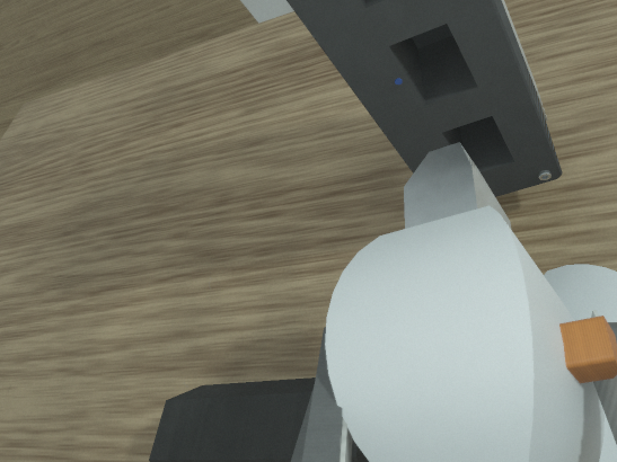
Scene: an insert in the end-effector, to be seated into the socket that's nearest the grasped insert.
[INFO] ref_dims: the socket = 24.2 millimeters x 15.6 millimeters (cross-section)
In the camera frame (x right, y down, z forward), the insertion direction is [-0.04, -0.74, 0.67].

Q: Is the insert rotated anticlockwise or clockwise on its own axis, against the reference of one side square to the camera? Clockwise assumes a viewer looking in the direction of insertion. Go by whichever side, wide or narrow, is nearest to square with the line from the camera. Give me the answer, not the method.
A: Anticlockwise
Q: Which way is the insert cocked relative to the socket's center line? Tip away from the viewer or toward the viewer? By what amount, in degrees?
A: Toward, 1°
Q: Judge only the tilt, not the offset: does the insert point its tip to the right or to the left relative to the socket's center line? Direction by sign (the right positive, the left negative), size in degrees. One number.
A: 2
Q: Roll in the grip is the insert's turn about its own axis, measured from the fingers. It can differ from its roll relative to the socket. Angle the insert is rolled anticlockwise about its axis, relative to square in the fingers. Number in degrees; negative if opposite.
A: 27
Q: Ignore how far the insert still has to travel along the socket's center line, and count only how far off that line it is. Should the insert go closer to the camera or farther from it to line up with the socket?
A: Closer
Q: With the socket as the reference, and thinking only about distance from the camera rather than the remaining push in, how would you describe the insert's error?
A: Further from the camera than the target
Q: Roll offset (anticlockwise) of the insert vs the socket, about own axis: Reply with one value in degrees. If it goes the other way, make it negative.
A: 3
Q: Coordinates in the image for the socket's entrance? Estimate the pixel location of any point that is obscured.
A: (435, 67)
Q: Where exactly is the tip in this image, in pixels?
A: (454, 161)
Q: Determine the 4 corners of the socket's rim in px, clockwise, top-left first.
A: (388, 46), (446, 23), (478, 86), (425, 105)
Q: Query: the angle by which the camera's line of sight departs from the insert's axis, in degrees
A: 53°
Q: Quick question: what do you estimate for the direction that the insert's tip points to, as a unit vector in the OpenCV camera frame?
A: [-0.01, -0.75, 0.66]
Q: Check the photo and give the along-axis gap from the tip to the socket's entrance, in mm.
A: 29 mm
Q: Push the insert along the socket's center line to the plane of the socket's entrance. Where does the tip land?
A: (440, 74)
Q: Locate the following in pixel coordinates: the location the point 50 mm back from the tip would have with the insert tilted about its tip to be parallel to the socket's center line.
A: (491, 388)
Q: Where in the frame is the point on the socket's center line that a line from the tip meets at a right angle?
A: (448, 153)
